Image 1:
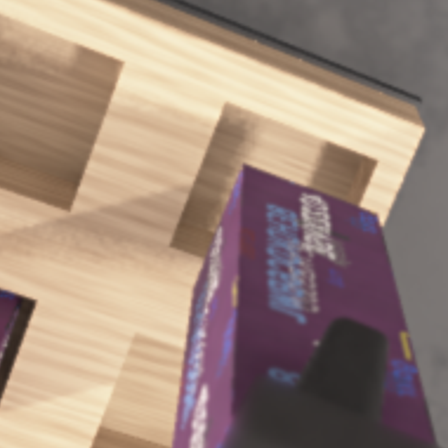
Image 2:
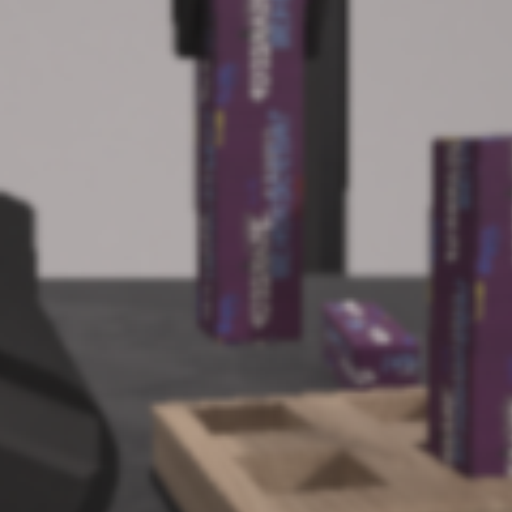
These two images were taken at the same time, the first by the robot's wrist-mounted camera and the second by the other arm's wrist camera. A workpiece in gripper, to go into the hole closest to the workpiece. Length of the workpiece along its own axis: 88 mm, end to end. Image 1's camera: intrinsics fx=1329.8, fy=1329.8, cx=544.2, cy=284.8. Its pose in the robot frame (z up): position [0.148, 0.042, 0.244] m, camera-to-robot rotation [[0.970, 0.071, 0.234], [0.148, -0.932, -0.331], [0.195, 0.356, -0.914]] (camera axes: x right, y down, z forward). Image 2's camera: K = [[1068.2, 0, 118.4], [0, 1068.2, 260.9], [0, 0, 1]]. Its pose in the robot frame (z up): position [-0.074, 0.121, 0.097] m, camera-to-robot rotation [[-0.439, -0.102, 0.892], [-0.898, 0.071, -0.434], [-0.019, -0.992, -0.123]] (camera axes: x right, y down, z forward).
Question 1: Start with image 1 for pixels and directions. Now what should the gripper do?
It's lined up and straight, so slide it straight in.
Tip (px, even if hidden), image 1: [285, 249]
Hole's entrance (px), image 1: [274, 203]
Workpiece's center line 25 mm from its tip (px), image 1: [288, 308]
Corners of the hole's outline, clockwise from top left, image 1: [225, 100], [378, 160], [319, 298], [168, 246]
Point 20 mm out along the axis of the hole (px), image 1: [275, 241]
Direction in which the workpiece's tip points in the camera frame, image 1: [-0.19, -0.36, 0.91]
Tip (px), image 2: [247, 335]
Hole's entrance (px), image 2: [248, 417]
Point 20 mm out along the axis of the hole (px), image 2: [248, 342]
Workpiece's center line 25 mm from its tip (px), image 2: [247, 240]
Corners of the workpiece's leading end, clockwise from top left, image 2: [200, 330], [273, 327], [297, 341], [220, 345]
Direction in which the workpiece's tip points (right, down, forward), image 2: [0.02, 0.99, 0.12]
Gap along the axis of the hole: 21.3 mm
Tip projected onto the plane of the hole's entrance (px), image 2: [248, 415]
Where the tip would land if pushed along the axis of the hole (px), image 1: [283, 208]
